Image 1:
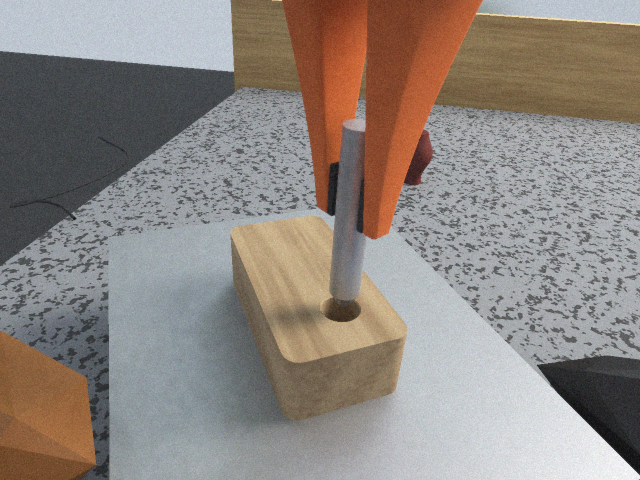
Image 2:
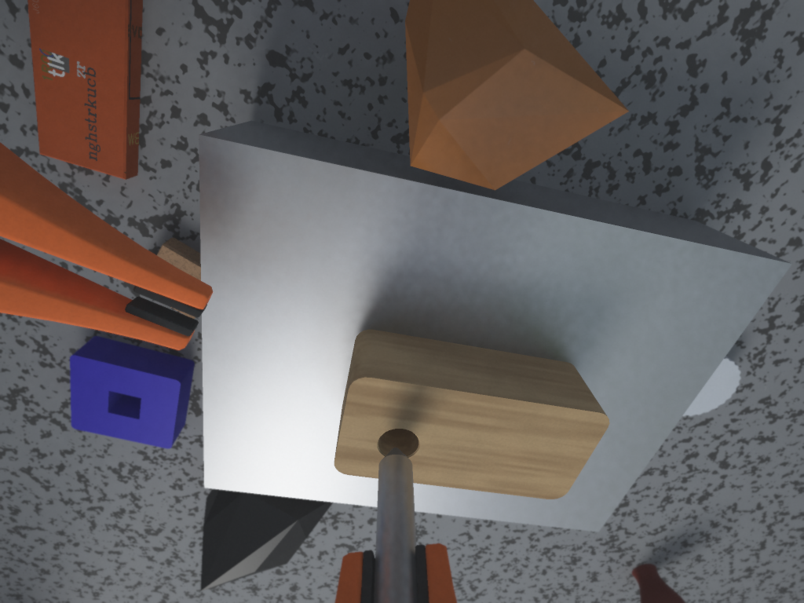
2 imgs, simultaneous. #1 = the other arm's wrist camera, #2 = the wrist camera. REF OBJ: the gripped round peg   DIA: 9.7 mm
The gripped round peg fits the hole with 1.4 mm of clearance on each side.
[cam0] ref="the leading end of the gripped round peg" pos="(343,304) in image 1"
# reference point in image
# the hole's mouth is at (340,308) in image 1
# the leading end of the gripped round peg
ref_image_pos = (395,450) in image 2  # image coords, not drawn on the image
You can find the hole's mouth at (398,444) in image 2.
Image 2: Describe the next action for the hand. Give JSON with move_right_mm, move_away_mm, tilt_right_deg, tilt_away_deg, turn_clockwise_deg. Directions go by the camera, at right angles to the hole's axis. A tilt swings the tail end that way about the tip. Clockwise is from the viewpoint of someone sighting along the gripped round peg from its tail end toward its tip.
{"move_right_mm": 0.9, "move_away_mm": -0.2, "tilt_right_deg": 1, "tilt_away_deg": 0, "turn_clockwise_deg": 0}

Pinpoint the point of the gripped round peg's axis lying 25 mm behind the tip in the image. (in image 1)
(349,237)

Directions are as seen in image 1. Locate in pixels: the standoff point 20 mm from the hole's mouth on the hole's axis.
(345,256)

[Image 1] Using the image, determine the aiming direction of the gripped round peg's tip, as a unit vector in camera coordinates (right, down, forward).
[-0.05, 0.85, 0.53]

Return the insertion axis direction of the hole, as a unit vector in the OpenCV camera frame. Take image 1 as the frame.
[-0.05, 0.85, 0.52]

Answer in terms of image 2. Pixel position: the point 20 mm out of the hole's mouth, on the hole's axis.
(400,504)

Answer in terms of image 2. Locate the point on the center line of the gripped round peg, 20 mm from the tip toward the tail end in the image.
(395,512)

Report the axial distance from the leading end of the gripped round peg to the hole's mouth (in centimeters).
0.19

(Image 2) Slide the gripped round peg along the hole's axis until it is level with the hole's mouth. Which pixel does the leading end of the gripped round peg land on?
(395,445)

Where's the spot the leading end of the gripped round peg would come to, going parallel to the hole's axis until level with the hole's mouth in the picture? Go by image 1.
(342,309)
